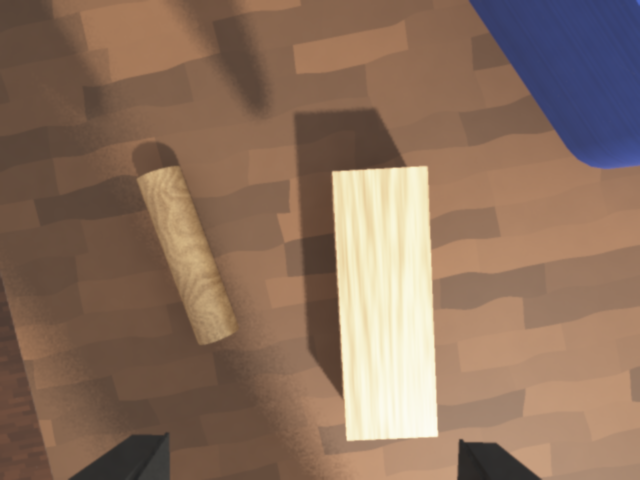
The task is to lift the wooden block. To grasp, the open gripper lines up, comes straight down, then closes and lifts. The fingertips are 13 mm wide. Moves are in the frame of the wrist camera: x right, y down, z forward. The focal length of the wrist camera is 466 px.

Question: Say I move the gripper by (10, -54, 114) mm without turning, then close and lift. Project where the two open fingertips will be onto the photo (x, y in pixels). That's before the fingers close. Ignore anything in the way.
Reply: (270, 228) and (407, 231)

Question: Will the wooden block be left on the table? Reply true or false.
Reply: true
